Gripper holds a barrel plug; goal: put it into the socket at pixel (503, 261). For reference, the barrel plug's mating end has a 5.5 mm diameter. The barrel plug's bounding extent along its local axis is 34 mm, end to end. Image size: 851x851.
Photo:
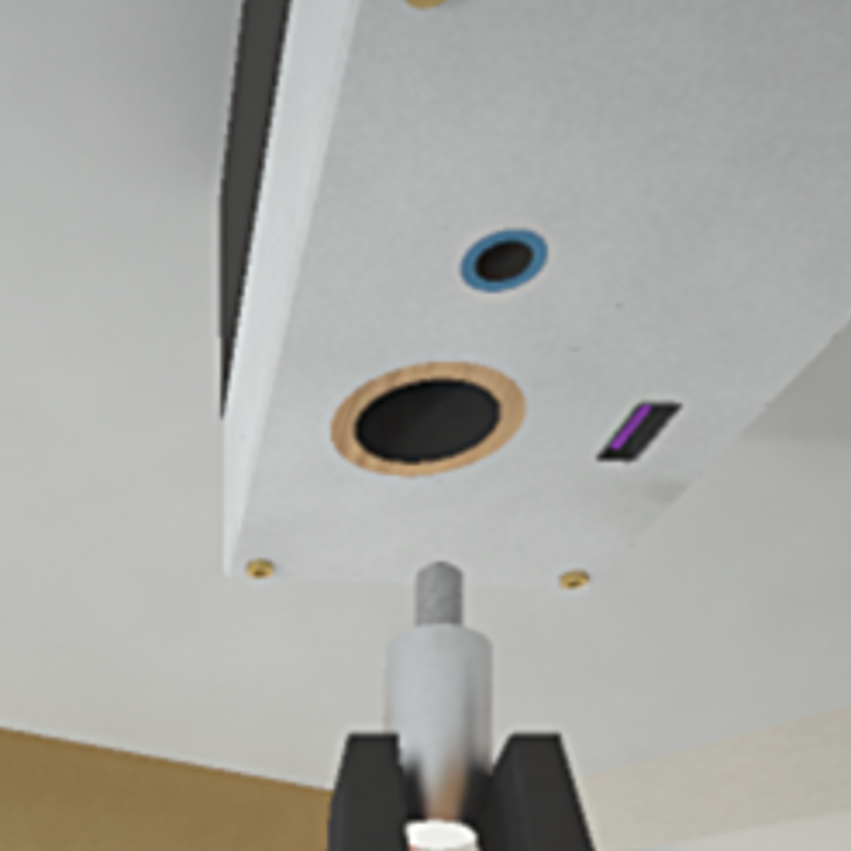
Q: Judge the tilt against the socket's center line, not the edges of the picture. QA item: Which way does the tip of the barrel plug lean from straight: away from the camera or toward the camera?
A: The tip leans 9° away from the camera.
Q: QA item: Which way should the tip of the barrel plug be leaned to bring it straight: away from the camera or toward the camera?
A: The tip should be leaned 9° toward the camera.
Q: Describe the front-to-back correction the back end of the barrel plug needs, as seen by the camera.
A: Leaning away from the camera
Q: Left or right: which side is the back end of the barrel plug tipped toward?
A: Left
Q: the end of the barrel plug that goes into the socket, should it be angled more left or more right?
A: left
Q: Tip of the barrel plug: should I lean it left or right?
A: Left.
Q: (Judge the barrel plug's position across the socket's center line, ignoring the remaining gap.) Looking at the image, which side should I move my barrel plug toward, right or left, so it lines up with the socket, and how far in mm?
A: Right, 9.2 mm
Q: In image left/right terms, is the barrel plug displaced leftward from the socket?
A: Yes
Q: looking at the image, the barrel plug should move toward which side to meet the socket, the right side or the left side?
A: the right side
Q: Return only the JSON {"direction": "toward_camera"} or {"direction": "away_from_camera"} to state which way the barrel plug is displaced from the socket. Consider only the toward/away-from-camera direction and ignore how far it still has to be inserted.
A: {"direction": "away_from_camera"}
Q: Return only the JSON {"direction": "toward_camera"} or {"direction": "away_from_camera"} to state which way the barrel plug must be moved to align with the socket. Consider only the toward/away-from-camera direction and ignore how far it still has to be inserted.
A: {"direction": "toward_camera"}
